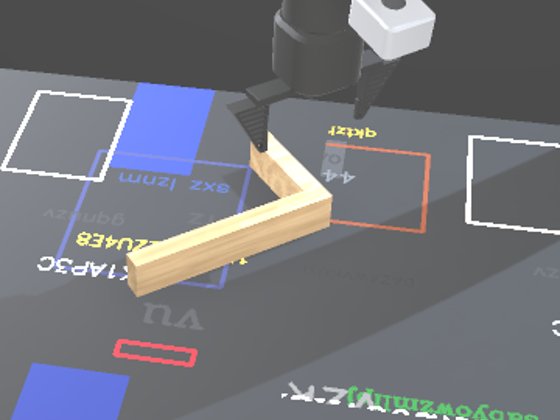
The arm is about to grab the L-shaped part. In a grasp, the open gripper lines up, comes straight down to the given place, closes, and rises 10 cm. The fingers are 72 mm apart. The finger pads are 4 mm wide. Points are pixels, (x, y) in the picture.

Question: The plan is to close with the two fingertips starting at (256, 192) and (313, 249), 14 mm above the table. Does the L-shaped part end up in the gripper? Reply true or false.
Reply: true
